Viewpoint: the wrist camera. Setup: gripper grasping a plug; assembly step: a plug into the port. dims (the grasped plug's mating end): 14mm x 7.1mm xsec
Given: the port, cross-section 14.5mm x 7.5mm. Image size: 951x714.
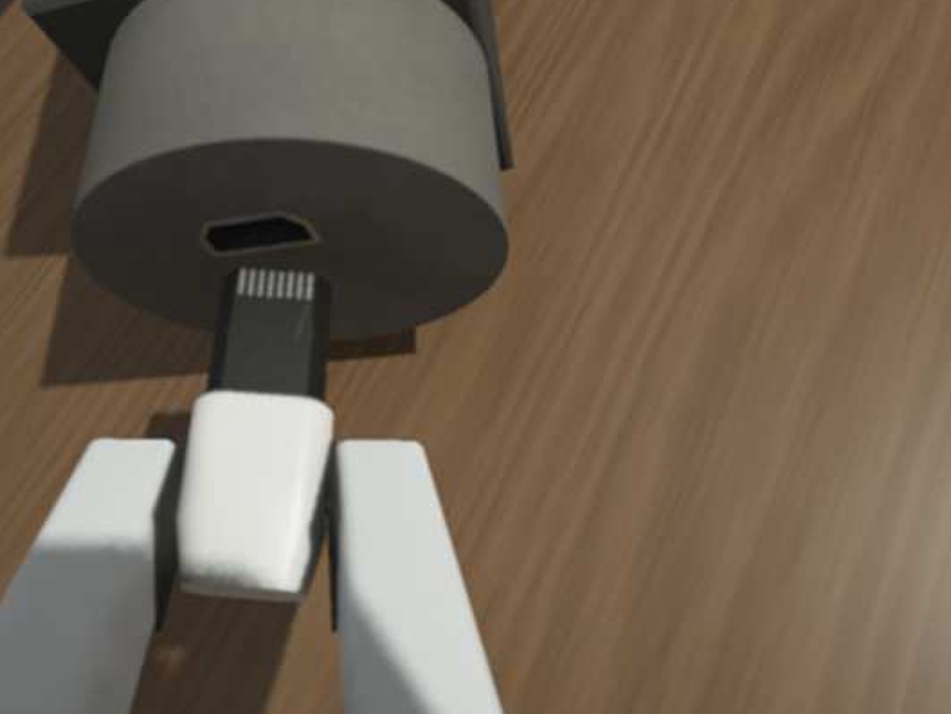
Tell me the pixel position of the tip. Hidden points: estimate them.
(278, 281)
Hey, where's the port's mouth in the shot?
(255, 234)
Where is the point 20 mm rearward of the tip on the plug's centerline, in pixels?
(261, 436)
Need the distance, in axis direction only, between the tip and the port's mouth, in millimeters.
7.1
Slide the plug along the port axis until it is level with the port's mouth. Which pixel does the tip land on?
(280, 233)
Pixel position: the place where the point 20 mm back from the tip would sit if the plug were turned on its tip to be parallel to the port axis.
(269, 439)
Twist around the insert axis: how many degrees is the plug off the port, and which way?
20°, clockwise
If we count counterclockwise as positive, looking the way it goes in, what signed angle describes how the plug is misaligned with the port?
-20°
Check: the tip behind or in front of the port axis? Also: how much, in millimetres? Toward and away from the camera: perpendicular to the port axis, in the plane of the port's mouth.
0.6 mm in front
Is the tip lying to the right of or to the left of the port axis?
right
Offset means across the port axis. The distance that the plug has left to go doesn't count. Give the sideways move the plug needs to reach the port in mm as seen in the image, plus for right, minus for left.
-3.4 mm
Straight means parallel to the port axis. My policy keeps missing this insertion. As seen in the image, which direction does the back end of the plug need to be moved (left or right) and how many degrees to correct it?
Right, 3 degrees
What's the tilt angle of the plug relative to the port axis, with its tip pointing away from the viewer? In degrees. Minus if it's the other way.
3
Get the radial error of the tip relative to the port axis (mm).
3.5
